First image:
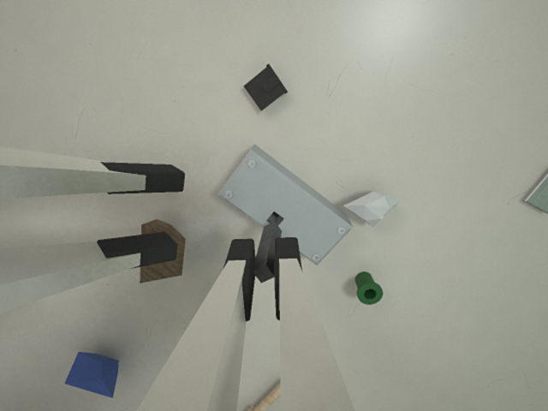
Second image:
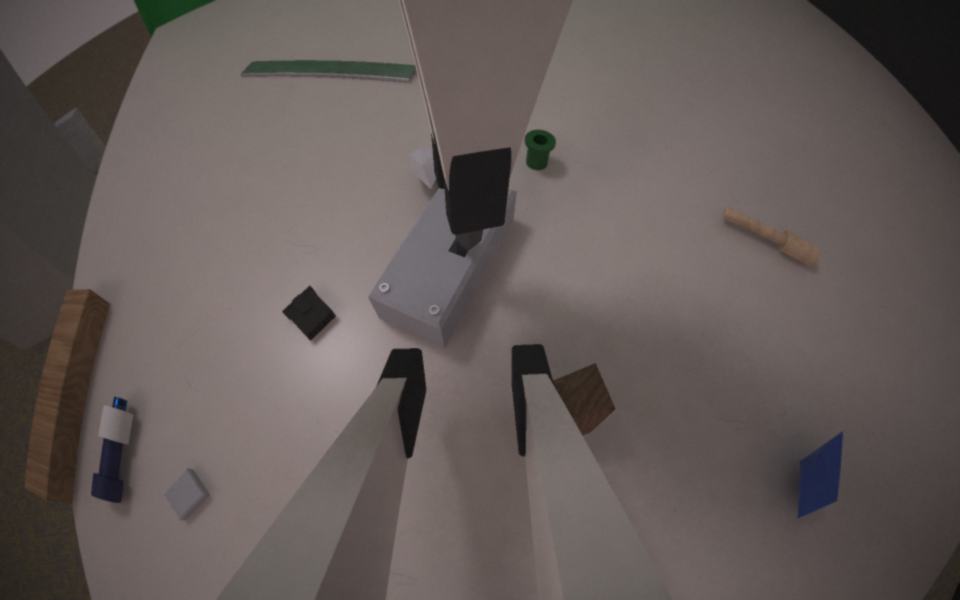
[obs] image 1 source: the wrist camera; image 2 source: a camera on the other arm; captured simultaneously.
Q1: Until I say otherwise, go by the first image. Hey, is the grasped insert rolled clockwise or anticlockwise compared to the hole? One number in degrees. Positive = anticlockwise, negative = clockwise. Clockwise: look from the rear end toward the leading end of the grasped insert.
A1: -21
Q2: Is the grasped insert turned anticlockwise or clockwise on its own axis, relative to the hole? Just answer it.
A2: clockwise
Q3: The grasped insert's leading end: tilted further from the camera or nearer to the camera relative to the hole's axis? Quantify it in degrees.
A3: nearer, 4 deg
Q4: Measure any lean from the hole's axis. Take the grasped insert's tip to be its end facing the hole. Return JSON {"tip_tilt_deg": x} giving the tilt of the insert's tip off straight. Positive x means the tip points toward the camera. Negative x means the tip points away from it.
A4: {"tip_tilt_deg": 4}
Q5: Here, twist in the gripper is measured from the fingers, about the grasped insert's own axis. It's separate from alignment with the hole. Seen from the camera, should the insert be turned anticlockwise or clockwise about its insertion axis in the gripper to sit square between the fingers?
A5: Clockwise
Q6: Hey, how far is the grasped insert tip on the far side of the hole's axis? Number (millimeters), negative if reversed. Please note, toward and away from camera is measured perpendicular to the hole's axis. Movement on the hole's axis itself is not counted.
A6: 3
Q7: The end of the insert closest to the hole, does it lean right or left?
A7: It leans right.
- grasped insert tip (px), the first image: (272, 228)
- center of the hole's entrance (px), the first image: (275, 219)
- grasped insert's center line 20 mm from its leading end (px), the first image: (269, 246)
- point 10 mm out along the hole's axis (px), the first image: (274, 226)
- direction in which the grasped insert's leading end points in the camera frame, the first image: [0.09, -0.40, 0.91]
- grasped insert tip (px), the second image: (468, 240)
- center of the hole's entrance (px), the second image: (460, 247)
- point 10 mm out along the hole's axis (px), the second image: (459, 233)
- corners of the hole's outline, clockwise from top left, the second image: (456, 237), (472, 243), (464, 257), (447, 251)
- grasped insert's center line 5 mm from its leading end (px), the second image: (469, 233)
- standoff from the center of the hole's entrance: 6 mm
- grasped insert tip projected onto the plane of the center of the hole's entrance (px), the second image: (468, 248)
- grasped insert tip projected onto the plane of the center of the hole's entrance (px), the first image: (273, 224)
